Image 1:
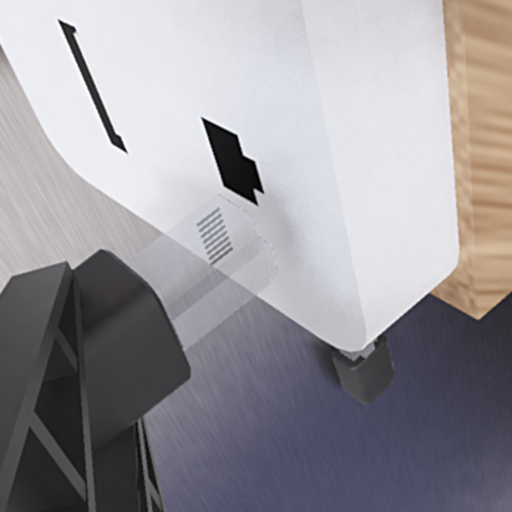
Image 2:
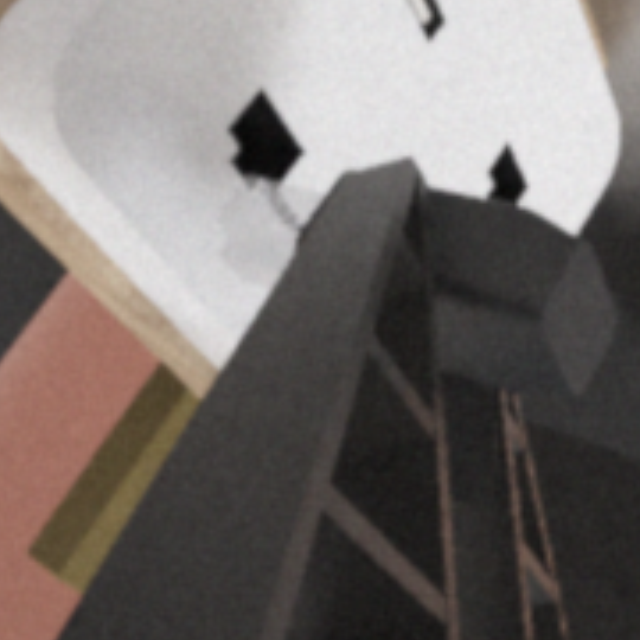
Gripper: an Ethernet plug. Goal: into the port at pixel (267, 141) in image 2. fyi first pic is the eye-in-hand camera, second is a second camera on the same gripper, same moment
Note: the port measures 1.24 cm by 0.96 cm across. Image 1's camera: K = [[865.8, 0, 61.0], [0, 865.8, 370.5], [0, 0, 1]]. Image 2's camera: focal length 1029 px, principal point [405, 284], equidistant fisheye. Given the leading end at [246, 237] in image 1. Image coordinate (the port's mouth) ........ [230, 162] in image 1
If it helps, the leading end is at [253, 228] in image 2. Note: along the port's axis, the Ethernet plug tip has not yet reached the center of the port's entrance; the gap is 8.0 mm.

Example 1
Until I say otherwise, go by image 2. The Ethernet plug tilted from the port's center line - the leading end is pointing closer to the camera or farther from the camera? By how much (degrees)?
1 deg closer

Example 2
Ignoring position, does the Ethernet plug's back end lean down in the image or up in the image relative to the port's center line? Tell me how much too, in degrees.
2 deg up

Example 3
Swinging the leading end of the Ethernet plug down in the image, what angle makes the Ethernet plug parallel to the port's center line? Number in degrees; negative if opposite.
-2

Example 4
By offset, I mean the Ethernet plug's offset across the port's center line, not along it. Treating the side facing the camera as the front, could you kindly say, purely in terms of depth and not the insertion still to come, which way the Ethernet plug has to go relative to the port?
Toward the back

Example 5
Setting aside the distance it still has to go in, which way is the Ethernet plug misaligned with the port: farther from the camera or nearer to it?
Nearer

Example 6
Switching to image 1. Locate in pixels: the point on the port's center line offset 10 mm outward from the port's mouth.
[172, 208]

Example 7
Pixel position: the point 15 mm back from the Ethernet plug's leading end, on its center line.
[149, 312]

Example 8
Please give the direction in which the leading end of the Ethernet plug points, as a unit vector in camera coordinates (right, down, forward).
[0.79, -0.61, 0.09]

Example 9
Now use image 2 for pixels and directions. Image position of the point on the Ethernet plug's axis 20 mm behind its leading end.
[387, 266]

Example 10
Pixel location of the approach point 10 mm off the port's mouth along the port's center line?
[325, 155]

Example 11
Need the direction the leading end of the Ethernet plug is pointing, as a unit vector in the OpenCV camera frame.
[-0.78, -0.23, 0.58]

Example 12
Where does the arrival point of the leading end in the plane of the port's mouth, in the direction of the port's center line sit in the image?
[209, 214]

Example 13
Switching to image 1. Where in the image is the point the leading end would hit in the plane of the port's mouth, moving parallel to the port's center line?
[295, 197]

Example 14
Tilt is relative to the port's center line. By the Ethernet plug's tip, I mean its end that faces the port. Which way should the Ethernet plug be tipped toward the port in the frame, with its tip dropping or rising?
rising

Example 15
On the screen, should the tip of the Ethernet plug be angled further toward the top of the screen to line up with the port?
Yes
